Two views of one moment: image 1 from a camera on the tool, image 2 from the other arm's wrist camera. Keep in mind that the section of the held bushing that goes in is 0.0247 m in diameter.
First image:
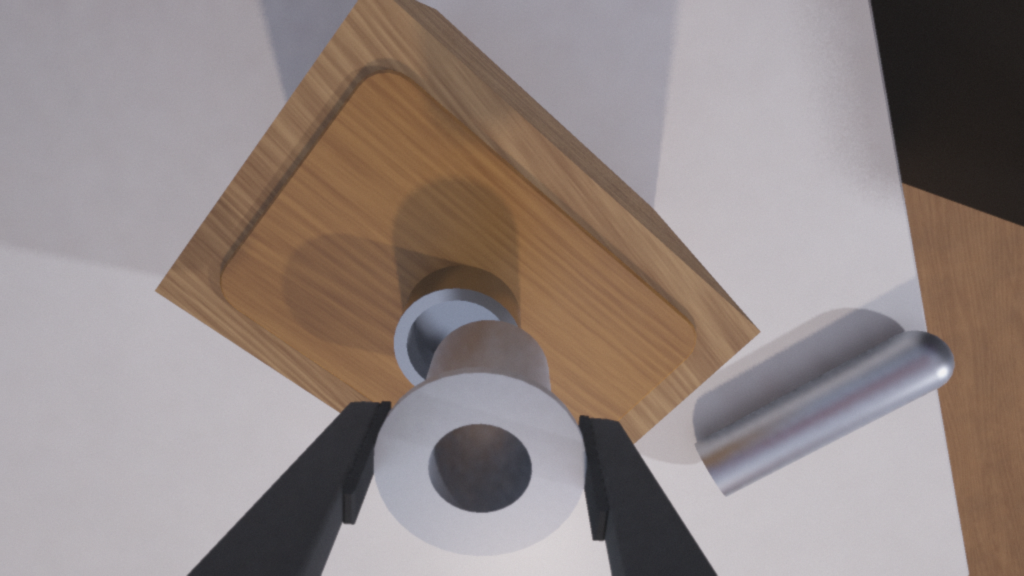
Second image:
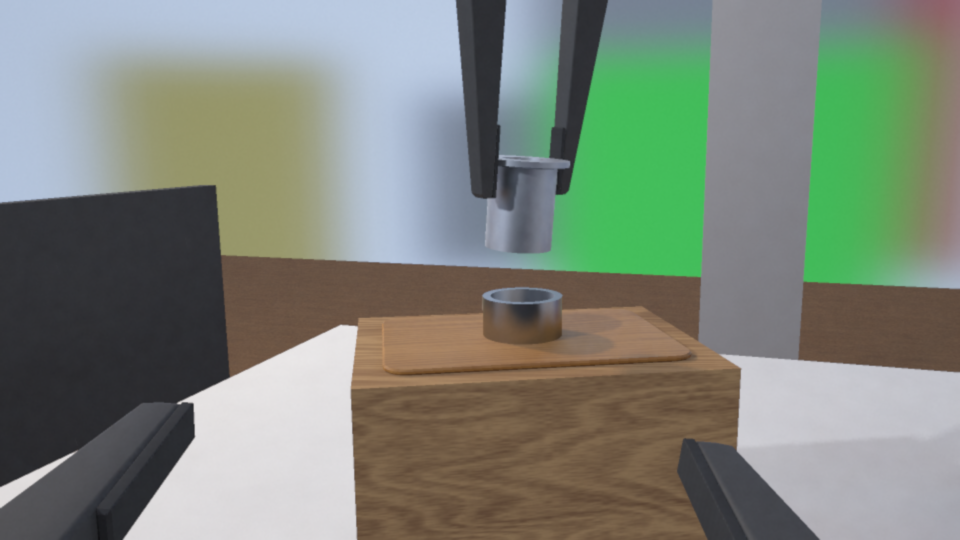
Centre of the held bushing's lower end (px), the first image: [489, 375]
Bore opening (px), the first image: [458, 347]
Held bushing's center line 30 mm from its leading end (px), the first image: [481, 459]
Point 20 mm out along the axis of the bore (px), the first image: [451, 392]
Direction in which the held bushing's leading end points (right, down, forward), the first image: [0.00, -0.31, 0.95]
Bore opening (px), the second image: [522, 295]
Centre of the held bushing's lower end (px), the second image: [517, 247]
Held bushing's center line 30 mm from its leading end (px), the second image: [523, 166]
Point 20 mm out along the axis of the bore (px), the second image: [522, 244]
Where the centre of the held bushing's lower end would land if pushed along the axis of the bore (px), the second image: [518, 300]
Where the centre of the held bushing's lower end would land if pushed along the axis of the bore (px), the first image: [491, 331]
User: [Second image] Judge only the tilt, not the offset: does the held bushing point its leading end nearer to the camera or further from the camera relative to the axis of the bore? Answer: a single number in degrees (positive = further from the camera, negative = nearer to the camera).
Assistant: 2
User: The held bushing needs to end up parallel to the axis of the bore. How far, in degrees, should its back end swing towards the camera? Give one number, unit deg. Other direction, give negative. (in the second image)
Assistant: -2
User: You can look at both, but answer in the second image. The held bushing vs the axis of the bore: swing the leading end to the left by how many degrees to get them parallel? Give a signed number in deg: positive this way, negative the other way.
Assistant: -4
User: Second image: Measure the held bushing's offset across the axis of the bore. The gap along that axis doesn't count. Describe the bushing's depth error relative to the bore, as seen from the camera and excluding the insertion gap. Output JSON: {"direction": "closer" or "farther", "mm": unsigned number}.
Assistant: {"direction": "closer", "mm": 9}
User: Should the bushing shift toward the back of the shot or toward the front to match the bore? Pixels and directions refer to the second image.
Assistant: Toward the back
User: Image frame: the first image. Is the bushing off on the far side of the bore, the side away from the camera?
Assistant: No
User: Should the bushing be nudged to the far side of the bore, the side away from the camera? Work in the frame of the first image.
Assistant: Yes
